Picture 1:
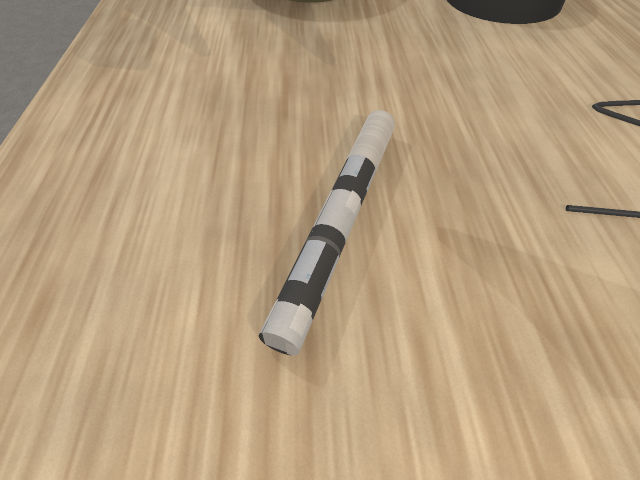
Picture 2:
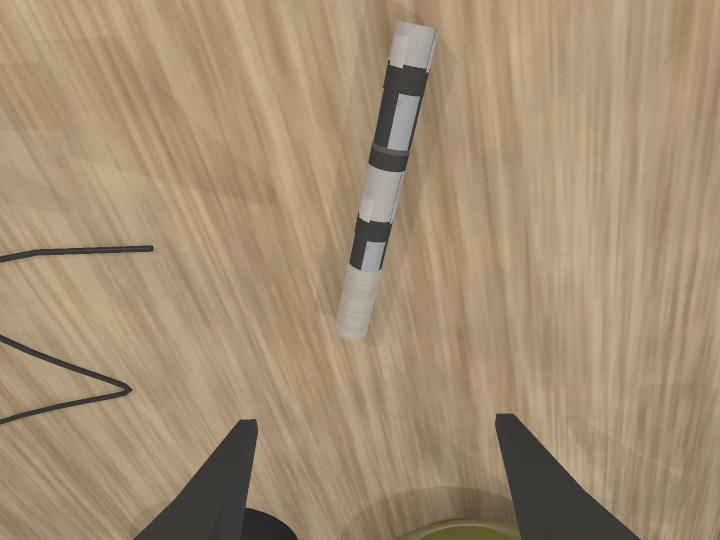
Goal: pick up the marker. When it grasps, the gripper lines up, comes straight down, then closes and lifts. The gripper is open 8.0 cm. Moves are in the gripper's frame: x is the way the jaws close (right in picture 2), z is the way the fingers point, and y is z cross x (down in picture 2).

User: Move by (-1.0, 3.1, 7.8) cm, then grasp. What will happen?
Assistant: The fingers miss it, and close on air.

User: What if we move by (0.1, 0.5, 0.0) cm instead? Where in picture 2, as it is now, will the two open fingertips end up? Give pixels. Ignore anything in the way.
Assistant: (262, 434) and (496, 429)

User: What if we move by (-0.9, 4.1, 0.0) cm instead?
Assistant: (248, 499) and (458, 495)
